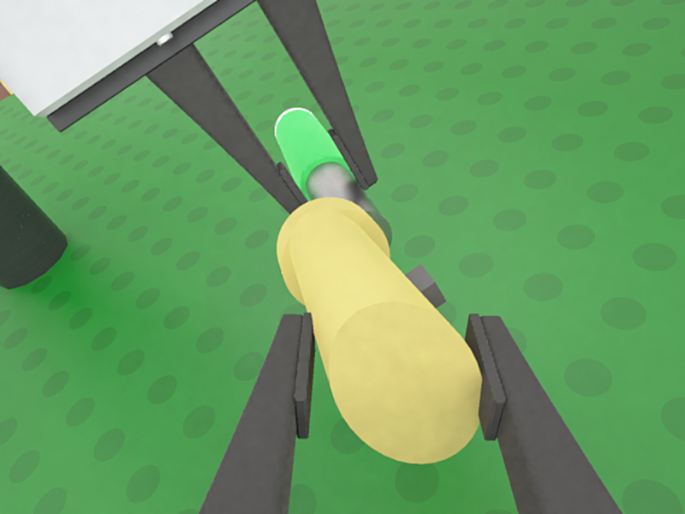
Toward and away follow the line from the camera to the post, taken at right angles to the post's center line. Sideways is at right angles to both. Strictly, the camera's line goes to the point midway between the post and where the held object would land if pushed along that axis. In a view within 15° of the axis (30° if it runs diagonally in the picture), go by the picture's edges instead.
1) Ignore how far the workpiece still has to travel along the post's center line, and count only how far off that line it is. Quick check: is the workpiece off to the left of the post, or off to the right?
It's off to the left.
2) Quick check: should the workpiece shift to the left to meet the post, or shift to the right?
It should shift to the right.
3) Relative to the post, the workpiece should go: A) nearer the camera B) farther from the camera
B
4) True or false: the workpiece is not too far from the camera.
True
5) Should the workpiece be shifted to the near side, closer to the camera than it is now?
No
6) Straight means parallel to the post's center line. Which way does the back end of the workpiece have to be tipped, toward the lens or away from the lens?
Away from the lens
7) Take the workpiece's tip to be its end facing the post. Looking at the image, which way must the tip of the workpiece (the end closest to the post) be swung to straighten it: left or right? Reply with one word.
right
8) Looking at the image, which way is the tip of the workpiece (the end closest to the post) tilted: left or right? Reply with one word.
left
